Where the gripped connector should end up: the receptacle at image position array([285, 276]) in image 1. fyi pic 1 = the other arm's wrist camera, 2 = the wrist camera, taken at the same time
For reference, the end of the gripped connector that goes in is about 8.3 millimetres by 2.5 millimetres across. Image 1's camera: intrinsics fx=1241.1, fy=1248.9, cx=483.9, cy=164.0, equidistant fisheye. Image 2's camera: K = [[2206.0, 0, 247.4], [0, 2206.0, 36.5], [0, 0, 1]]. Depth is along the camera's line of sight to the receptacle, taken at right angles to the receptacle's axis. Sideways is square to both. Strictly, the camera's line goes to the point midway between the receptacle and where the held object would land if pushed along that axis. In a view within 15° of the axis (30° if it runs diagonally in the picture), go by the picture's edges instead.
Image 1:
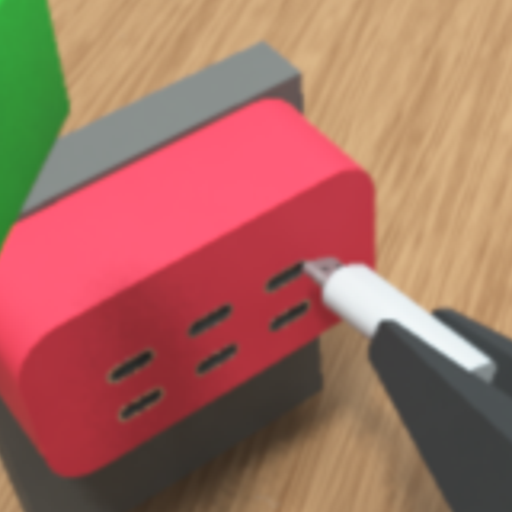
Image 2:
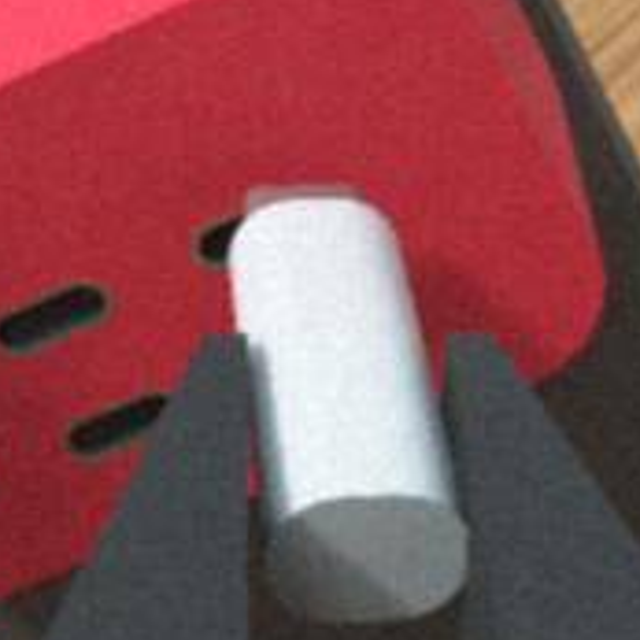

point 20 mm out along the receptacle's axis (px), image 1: (352, 342)
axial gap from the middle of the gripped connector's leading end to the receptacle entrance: 3 mm
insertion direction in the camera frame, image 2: [0.00, -0.47, 0.88]
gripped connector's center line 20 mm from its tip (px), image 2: (333, 360)
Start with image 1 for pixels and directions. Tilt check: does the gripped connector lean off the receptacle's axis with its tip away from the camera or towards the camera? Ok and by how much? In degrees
1° towards
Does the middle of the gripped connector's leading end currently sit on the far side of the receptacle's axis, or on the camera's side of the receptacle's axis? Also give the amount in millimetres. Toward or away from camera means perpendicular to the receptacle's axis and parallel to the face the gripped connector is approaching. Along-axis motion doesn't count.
0 mm
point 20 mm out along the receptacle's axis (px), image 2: (255, 403)
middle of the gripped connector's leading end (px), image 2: (304, 199)
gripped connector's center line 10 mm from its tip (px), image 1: (355, 293)
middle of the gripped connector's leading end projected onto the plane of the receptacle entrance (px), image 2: (303, 175)
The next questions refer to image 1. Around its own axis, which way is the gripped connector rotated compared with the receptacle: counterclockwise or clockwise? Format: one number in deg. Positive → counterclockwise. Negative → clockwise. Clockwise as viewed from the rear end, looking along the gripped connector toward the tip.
-27
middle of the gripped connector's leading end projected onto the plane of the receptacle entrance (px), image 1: (307, 254)
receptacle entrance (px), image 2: (254, 229)
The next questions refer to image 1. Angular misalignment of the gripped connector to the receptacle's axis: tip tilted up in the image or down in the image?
down
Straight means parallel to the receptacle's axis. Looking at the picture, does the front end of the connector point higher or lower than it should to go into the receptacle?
lower
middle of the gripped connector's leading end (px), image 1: (317, 264)
